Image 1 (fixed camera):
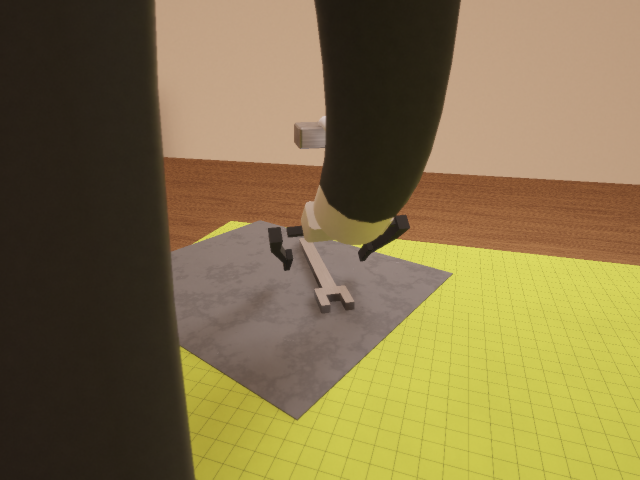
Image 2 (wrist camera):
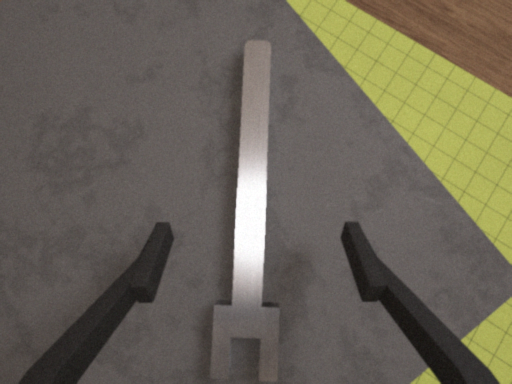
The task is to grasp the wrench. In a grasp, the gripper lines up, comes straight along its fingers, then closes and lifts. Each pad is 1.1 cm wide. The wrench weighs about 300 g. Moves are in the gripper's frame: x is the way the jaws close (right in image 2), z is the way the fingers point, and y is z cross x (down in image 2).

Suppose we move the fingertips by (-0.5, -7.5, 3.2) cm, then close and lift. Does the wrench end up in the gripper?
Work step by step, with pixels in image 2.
Open fingertips: (146, 64) and (346, 62)
Their height above the table: 5.4 cm
Way in: clear.
Between the pads: nothing. They close 5.7 cm short of it.
Answer: No

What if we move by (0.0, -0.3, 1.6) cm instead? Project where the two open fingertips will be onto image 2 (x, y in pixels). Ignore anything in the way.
(178, 207) and (335, 206)

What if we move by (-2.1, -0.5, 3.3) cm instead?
(150, 185) and (296, 185)
